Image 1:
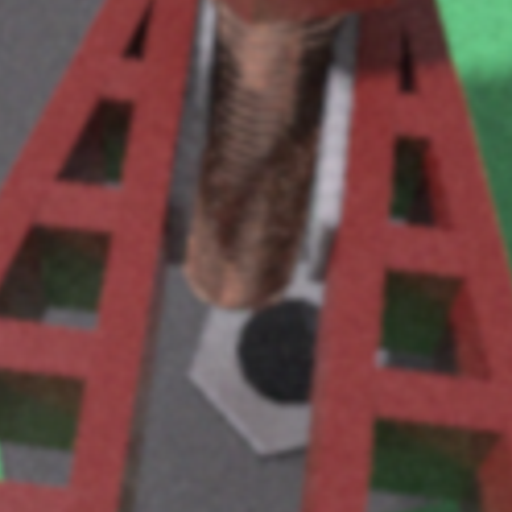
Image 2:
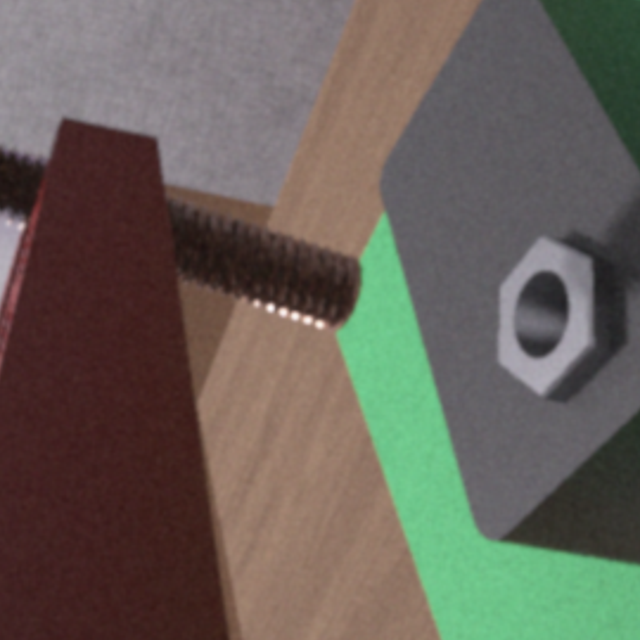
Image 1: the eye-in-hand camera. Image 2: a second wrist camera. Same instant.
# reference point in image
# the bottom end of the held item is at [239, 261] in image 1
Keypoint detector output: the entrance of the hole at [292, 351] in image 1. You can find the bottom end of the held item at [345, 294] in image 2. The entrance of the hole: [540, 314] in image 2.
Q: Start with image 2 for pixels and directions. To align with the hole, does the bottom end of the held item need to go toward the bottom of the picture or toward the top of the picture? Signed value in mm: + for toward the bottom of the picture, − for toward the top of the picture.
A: -2.4

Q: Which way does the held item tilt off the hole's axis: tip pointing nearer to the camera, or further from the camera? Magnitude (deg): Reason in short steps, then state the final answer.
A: If it were straight, the held item would be seen about 66° from end-on
It's seen about 69° from end-on
Its back end leans 69 - 66 = 3° further from the camera, so its tip points nearer to the camera
Answer: Nearer, 3 degrees

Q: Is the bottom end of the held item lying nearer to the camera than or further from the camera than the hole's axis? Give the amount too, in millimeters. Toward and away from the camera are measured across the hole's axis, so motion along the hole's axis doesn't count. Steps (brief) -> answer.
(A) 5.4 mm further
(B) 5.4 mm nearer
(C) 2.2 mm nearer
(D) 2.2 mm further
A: Image 2: tip at [345, 294], hole at [540, 314]
Image 1: tip at [239, 261], hole at [292, 351]
Let g be the gap along the axis, d the offset away from image 2's camera, and s the offset downward in image 2
s ≈ 2.4 mm
In image 2 it looks 21.6 mm out along the axis: 0.84 g + 0.55 d - 0.01 s = 21.6
In image 1 it looks -5.9 mm across the axis (right is positive): -0.94 d - 0.35 s = -5.9
Solving: g = 22.2 mm, d = 5.4 mm
Answer: A

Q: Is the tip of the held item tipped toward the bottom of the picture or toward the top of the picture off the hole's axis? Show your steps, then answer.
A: Tip at [345, 294]
30 mm back along its center line: [115, 218]
If it were straight, that would be at [109, 247]
The difference has a component of 29.8 px toward the top of the picture
At about 8.36 px/mm, that's 29.8 / 8.36 = 3.6 mm
Its back end leans asin(3.6 / 30) = 7° that way, so its tip points toward the bottom of the picture
Answer: Down
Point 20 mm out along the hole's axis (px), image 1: [306, 281]
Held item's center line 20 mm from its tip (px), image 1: [257, 141]
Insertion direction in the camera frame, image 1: [-0.04, 0.49, 0.87]
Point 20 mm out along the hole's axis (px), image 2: [385, 282]
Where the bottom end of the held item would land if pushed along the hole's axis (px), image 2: [511, 328]
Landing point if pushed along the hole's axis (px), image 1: [231, 341]

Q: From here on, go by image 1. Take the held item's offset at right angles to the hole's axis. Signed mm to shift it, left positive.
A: -5.9 mm

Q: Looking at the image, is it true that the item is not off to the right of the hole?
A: Yes
